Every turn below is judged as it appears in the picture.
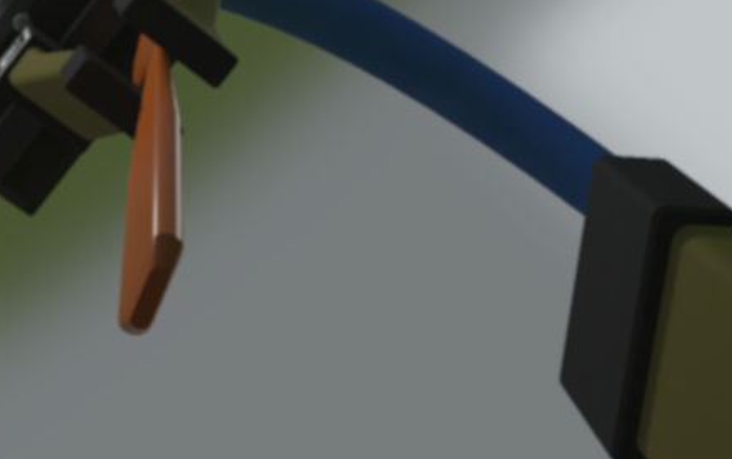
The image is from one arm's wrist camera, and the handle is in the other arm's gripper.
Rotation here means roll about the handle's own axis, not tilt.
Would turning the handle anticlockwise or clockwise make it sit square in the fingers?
Clockwise
